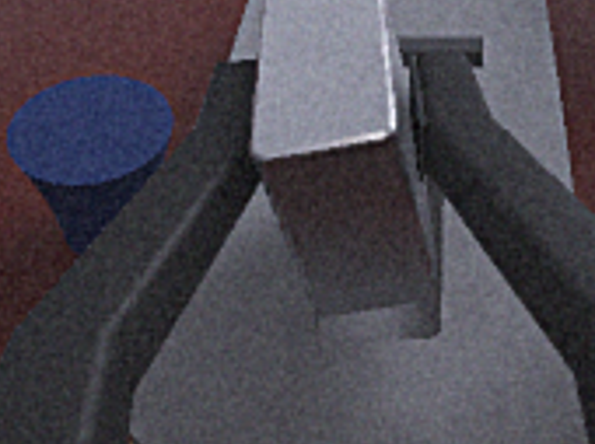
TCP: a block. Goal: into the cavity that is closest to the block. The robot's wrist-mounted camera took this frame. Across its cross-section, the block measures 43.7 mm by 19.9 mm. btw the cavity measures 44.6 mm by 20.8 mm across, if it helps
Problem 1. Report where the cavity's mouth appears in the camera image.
[385, 241]
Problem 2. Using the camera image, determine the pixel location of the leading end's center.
[371, 212]
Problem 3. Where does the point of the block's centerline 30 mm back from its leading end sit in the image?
[329, 79]
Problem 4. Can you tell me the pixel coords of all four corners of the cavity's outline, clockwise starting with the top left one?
[339, 157], [444, 160], [440, 339], [314, 334]
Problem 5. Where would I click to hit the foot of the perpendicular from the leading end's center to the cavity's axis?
[385, 195]
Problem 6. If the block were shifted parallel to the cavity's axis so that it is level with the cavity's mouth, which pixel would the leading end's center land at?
[371, 258]
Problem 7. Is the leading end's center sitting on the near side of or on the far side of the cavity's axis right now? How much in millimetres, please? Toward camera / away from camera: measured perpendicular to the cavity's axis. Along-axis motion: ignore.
Near side, 4.3 mm
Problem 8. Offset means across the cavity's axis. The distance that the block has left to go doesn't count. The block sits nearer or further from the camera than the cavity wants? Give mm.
Nearer, 4.3 mm.
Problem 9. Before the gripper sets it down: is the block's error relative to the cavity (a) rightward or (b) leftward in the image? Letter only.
b
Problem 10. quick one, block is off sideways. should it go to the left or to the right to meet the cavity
to the right
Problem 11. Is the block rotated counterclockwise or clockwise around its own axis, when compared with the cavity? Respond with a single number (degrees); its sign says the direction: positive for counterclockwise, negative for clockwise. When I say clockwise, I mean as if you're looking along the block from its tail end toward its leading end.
7
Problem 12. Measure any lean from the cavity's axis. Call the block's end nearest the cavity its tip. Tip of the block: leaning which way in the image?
Right
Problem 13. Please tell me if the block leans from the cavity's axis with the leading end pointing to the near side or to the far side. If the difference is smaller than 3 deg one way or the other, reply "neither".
neither
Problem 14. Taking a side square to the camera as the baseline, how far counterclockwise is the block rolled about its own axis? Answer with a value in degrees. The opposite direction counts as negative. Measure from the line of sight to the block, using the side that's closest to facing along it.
-9
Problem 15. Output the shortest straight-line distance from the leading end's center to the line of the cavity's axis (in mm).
4.9 mm
